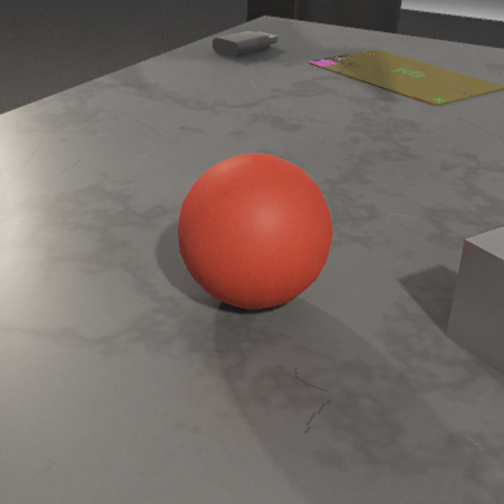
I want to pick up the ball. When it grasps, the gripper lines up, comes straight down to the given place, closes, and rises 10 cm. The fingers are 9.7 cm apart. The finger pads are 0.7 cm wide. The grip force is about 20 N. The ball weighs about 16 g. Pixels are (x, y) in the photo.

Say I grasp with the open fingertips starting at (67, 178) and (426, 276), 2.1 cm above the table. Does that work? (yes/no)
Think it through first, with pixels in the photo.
Way in: clear.
The fingers overlap it by 1.6 cm from their tips.
Width at the pads: 3.6 cm
Once gripped, the pads press on it about 10° from head-on.
Weight: about 16 g
Center of mass: (254, 231), 0.3 cm horizontally from the middle of where it's gripped
The pads can hold that.
Answer: yes
